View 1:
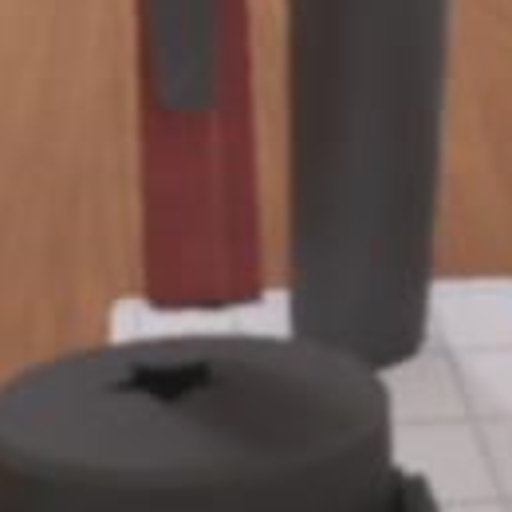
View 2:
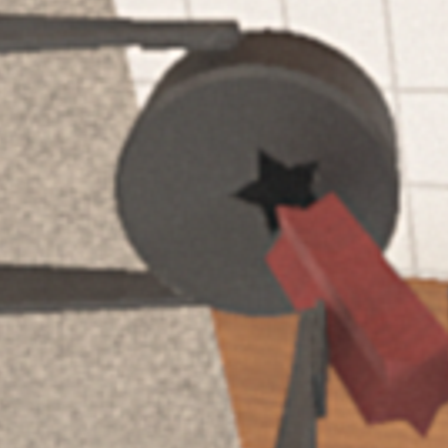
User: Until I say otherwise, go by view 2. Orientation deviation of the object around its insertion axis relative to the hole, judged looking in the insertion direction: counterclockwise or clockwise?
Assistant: counterclockwise

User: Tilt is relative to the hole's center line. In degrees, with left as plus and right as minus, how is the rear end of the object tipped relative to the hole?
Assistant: -21.5°

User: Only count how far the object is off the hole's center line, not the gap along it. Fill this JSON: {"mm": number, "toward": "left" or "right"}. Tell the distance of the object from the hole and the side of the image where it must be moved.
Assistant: {"mm": 7.2, "toward": "left"}

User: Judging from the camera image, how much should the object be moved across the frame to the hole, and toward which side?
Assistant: 7.2 mm toward the left

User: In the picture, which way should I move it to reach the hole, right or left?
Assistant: left

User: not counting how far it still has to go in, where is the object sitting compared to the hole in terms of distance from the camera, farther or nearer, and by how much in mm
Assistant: farther, 4.0 mm

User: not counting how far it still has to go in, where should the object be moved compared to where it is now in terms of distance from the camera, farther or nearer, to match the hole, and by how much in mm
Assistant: nearer, 4.0 mm

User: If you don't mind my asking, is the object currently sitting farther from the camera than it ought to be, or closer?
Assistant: farther

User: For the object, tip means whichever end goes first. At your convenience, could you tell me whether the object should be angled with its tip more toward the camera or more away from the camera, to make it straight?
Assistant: Toward

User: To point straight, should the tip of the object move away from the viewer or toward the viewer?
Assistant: toward

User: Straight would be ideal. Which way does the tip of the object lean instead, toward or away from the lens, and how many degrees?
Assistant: Away from the lens, 4.6°
